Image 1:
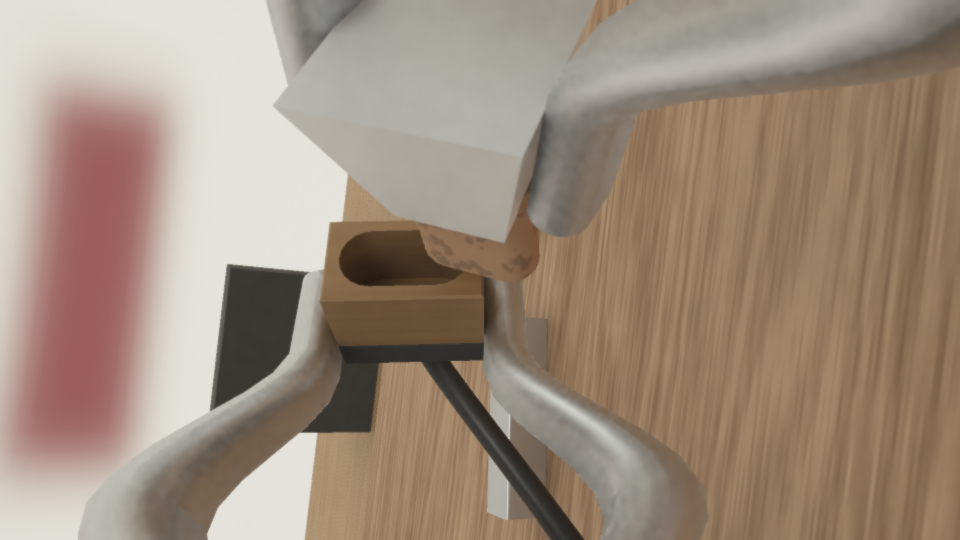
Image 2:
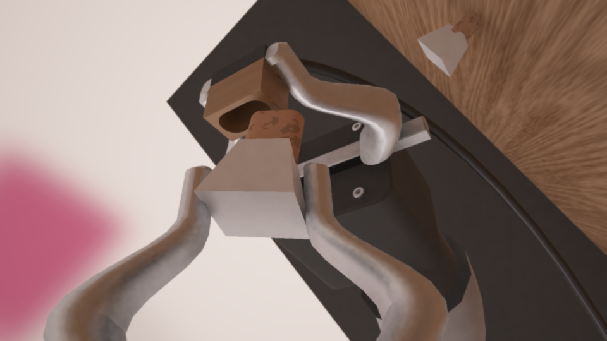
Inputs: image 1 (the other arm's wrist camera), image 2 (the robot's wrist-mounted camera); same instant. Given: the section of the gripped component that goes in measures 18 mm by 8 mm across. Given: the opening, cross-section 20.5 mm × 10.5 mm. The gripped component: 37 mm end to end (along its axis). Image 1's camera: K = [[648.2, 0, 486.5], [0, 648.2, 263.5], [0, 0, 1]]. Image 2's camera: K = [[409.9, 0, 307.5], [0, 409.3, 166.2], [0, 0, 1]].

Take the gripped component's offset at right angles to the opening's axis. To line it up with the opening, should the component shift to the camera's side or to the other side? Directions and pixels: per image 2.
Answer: the other side
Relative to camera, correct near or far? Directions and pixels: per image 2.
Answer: Far
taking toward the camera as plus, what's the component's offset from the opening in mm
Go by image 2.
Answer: +6.3 mm
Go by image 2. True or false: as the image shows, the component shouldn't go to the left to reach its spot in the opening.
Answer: False
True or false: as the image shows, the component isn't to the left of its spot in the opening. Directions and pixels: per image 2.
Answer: True
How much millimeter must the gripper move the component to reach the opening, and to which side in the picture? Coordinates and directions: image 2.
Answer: 11.0 mm to the left
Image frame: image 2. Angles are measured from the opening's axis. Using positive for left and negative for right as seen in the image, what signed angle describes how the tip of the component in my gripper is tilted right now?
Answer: -6°
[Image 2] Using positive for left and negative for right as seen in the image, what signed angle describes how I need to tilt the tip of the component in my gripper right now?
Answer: 6°
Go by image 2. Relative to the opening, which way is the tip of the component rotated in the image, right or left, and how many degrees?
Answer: Right, 6 degrees
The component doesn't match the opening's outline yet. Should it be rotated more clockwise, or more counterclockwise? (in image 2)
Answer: It should be rotated more counterclockwise.
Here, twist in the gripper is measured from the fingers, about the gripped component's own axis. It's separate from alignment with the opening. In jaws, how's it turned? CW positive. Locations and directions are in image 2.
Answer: -10°
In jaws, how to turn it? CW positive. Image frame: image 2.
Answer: +10°
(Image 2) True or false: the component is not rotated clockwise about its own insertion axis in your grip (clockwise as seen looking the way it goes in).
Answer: True
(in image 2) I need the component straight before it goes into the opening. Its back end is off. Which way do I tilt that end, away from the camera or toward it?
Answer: Toward the camera.
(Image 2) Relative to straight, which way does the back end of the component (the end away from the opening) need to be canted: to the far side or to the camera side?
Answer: Camera side
